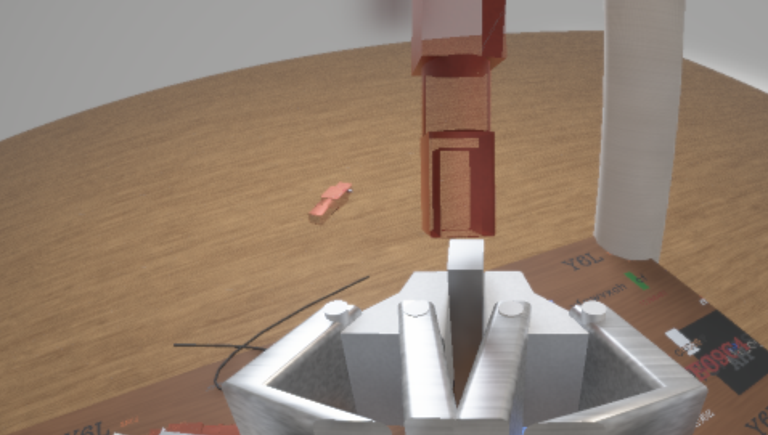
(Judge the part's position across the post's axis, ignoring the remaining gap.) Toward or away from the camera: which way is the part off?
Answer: Toward the camera
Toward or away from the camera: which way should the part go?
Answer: Away from the camera
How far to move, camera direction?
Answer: 3.0 mm away from the camera.
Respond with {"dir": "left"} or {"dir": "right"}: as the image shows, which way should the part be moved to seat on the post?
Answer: {"dir": "right"}
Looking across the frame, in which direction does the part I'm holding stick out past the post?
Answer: To the left.
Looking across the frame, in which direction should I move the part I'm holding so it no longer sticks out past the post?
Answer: To the right.
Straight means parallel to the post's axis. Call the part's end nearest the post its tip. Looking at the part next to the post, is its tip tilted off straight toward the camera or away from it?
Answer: Its tip is tilted off toward the camera.
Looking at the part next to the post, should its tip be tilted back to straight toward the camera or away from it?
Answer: Its tip should be tilted back away from the camera.
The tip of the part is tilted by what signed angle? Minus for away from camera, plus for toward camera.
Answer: +26°
